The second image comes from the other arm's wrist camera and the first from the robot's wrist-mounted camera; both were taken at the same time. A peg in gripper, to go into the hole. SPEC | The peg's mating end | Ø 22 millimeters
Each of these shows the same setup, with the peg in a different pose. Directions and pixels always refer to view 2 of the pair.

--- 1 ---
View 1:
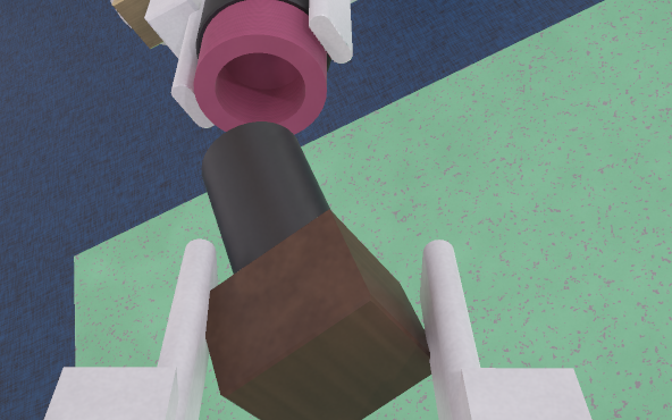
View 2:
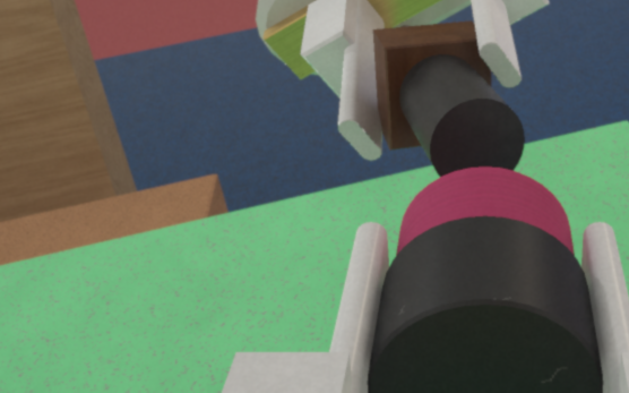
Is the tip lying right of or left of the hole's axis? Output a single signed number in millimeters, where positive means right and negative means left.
-1.6

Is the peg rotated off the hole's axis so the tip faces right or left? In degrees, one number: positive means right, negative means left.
16

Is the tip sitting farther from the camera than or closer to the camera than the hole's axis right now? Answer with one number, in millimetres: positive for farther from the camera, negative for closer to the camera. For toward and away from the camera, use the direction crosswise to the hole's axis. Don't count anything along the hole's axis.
-2.6
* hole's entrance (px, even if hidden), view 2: [485, 239]

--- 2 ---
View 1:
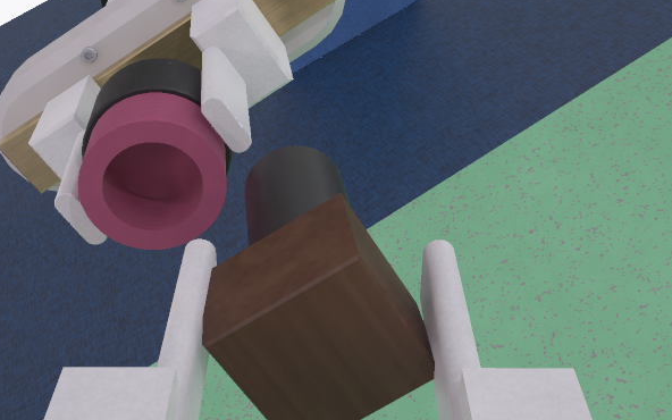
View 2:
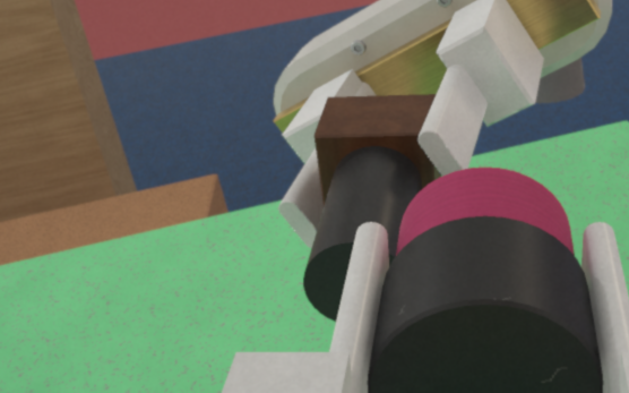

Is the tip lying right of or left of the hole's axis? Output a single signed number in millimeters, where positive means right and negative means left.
-24.4

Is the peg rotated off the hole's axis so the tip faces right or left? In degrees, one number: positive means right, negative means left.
0

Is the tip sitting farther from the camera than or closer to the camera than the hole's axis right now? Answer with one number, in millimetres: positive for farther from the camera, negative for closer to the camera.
19.6
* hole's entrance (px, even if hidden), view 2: [485, 239]

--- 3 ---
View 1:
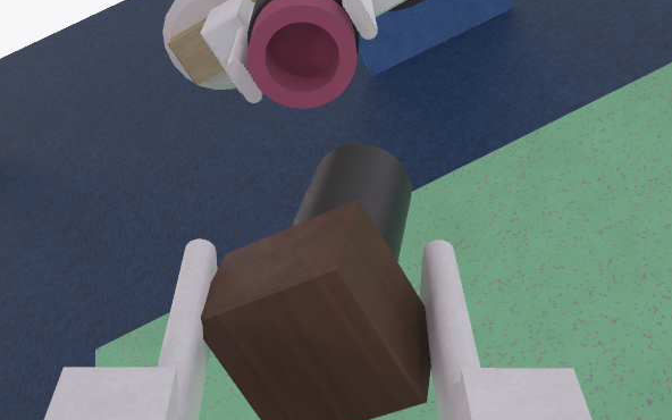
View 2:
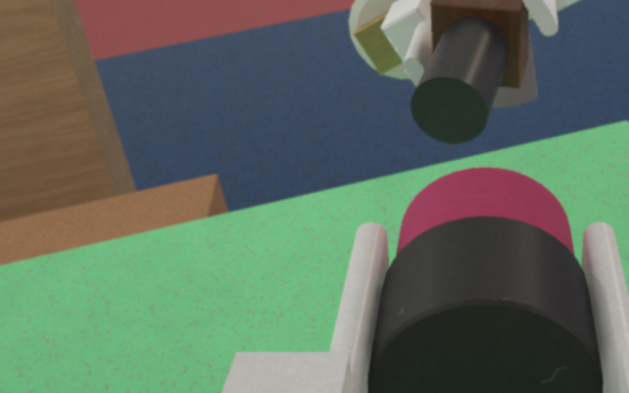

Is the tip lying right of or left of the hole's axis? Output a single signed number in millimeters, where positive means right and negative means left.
-9.5

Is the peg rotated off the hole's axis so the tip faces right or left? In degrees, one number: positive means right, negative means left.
-11

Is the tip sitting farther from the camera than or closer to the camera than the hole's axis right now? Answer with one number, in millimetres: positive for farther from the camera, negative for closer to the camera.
12.6
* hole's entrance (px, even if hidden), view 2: [485, 239]

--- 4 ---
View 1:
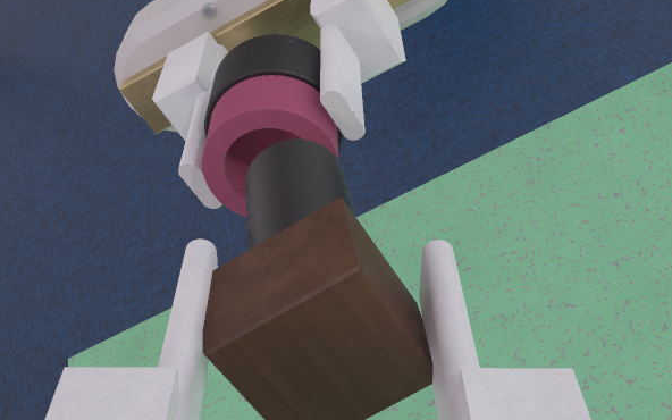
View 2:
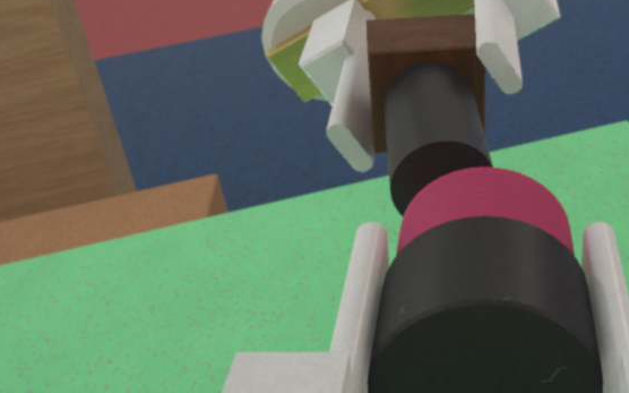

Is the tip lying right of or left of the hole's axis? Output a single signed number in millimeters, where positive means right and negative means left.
-8.7

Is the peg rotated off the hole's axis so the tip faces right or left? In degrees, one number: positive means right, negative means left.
8

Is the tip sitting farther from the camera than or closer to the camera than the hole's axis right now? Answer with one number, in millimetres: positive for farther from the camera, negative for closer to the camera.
-1.7
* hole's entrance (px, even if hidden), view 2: [485, 239]

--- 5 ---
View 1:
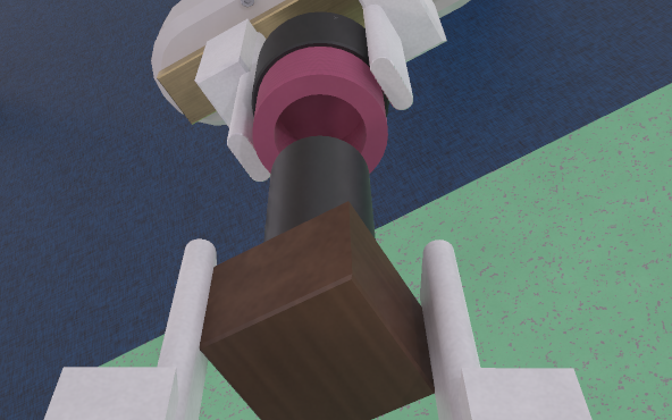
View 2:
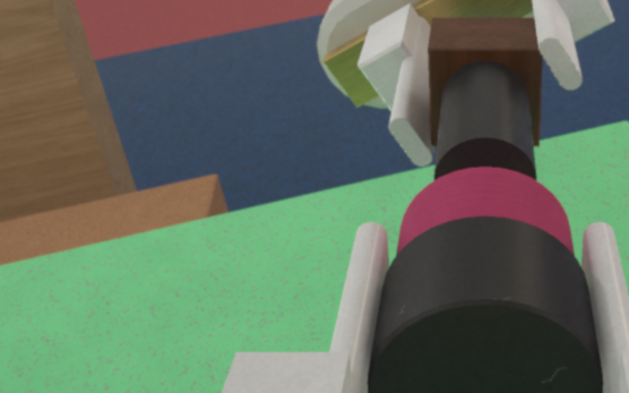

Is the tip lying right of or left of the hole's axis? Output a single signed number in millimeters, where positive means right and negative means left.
0.0

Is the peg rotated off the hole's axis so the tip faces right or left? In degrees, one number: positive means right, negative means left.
0

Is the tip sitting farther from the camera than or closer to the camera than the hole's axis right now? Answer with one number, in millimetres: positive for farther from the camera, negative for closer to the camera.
0.0
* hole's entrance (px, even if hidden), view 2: [485, 239]
